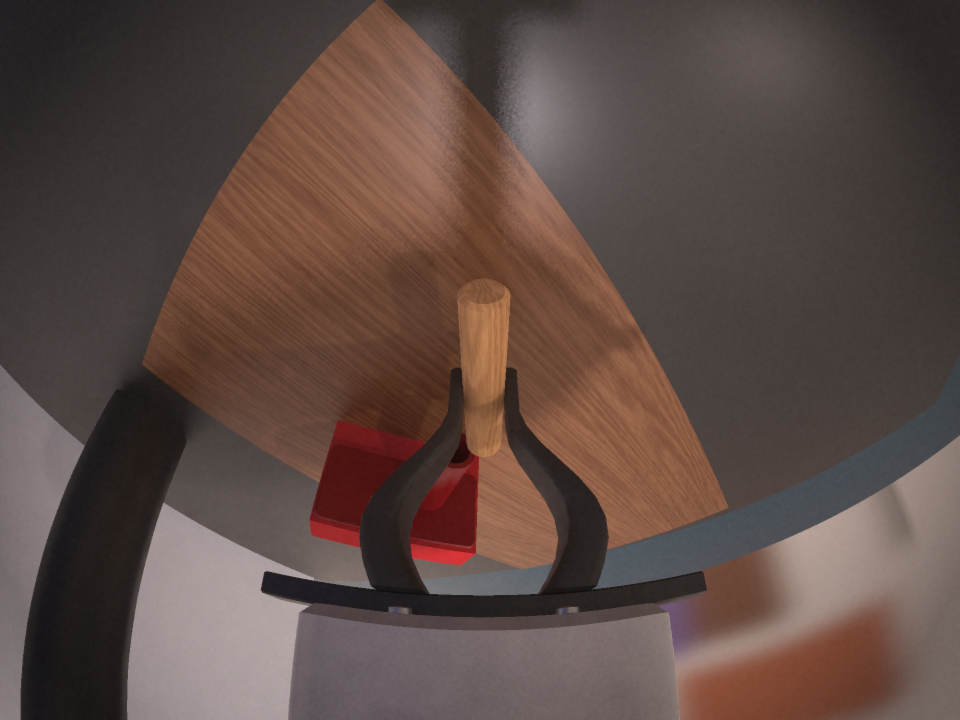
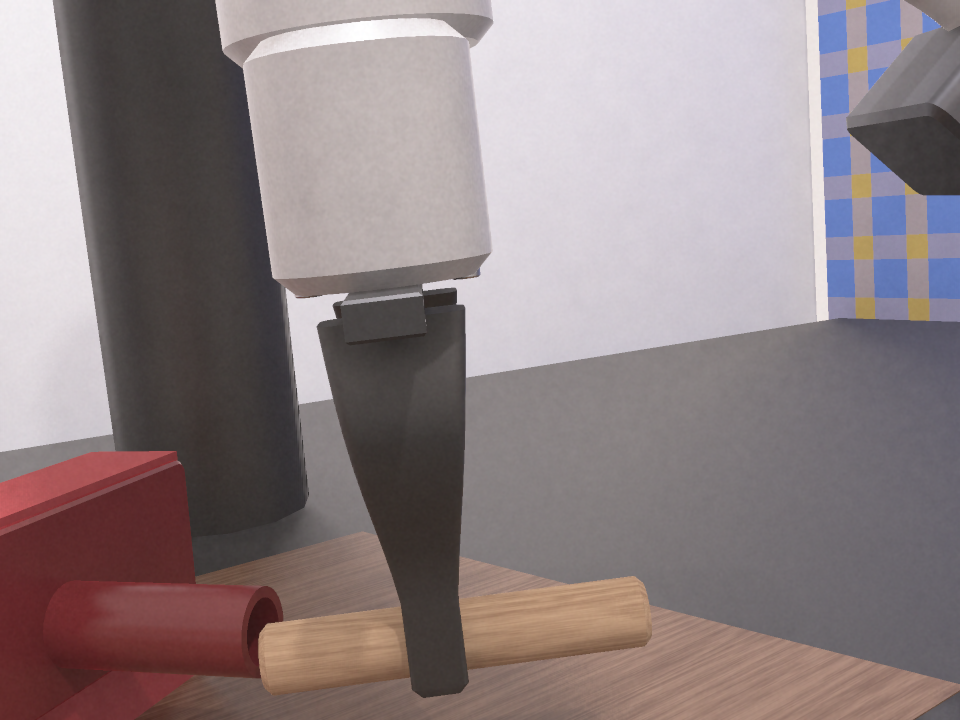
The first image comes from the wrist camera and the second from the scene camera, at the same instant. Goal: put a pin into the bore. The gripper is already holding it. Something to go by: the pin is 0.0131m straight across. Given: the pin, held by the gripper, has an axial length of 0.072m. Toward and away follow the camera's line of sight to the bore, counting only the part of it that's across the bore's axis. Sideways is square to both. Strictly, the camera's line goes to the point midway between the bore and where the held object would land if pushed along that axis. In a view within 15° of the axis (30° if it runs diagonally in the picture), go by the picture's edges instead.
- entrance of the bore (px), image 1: (453, 448)
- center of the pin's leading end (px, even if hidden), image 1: (483, 443)
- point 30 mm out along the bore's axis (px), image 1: (479, 402)
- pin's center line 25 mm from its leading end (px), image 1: (483, 405)
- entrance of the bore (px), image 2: (263, 631)
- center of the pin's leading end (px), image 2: (263, 660)
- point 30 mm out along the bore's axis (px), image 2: (407, 637)
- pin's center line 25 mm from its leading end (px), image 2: (397, 642)
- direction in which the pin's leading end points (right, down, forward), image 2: [-0.99, 0.12, -0.04]
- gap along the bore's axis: 5.2 mm
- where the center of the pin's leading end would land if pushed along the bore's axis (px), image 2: (238, 659)
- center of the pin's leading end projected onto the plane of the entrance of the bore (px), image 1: (479, 450)
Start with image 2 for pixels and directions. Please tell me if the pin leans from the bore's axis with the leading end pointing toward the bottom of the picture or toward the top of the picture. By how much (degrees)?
10° down
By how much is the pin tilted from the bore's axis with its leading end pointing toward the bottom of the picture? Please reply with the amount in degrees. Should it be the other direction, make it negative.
10
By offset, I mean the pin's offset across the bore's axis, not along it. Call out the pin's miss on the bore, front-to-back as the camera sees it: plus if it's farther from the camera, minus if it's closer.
-9.1 mm
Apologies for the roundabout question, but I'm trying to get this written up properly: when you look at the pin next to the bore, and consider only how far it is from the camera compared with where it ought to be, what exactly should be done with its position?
Move it farther from the camera
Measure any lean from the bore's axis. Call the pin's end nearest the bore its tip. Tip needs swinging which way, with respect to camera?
Away from the camera.
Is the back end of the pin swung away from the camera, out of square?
Yes
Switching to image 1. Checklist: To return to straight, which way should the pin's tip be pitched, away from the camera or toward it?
The tip should be pitched 11° toward the camera.
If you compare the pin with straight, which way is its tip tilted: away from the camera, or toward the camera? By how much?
Away from the camera, 11 degrees
